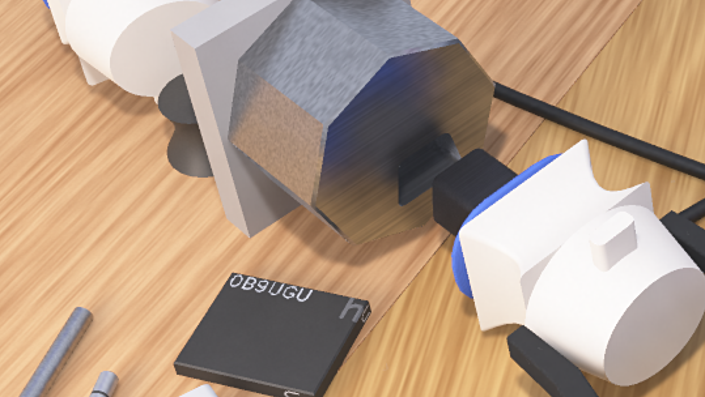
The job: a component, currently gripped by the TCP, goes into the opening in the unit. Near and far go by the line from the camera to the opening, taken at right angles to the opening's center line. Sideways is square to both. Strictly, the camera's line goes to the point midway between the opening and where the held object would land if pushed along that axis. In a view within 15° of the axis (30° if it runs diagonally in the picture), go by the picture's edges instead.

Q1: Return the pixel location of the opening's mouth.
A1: (427, 167)

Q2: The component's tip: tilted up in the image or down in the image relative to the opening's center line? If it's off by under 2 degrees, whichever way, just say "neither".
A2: neither

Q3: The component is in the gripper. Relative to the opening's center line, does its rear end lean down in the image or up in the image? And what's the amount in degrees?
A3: 0 degrees

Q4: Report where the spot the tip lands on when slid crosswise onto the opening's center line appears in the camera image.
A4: (448, 182)

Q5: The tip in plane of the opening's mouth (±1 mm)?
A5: No

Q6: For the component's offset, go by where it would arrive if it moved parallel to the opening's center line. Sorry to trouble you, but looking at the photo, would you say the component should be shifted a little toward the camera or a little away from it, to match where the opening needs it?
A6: toward

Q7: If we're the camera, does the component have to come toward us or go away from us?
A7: toward us

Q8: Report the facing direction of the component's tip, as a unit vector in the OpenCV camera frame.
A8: [-0.68, -0.44, 0.58]

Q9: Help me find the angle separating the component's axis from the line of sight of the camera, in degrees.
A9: 52 degrees

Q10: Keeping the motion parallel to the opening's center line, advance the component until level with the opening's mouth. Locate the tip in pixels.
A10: (439, 165)

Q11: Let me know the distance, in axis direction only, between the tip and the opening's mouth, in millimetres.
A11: 10.9 mm

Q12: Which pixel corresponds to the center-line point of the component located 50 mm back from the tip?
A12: (559, 254)

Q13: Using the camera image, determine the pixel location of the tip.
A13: (459, 180)

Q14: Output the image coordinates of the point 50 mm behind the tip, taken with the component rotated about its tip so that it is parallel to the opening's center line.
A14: (559, 254)

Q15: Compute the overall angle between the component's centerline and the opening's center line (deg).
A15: 0 degrees
